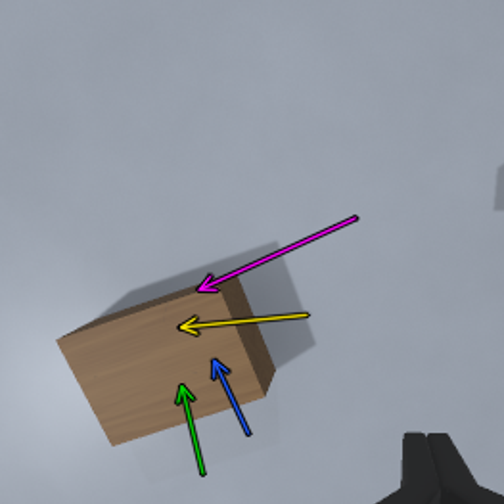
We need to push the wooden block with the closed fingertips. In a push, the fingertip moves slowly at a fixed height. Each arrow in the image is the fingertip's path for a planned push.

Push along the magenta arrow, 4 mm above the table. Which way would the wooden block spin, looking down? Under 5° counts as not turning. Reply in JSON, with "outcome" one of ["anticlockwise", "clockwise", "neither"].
{"outcome": "anticlockwise"}
